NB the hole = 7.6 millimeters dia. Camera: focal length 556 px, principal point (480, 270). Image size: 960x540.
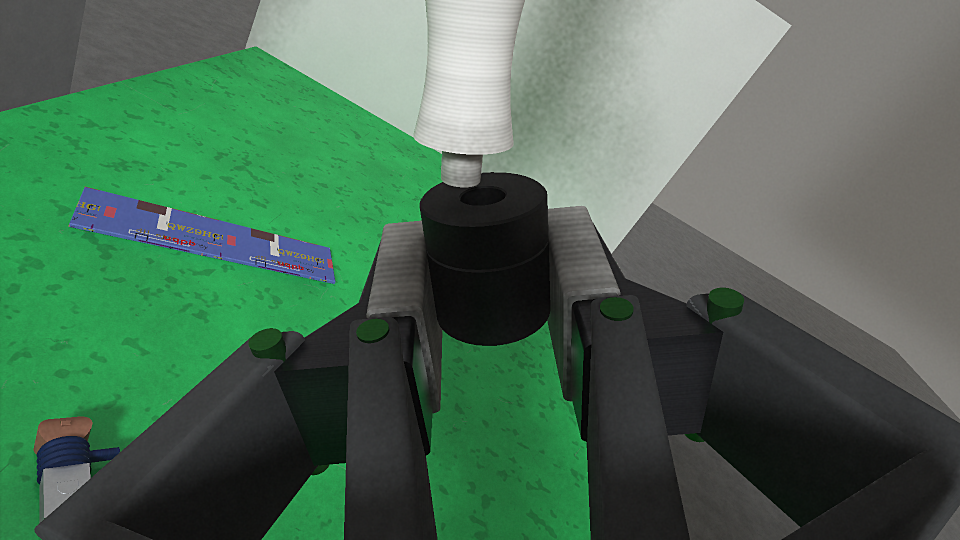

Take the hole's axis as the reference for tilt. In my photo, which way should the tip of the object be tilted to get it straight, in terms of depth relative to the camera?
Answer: Away from the camera
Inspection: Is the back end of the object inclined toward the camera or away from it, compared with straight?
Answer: The back end is inclined 2° away from the camera.
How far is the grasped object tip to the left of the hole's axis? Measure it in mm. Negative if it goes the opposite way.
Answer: 3.5
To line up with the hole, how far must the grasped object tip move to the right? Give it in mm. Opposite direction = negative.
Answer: 3.5
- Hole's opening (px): (482, 195)
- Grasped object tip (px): (460, 180)
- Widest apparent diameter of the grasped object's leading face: 40 px
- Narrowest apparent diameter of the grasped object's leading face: 14 px
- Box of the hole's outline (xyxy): [460, 186, 505, 204]
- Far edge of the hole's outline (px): (481, 186)
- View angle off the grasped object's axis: 70°
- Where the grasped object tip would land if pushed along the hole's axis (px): (462, 195)
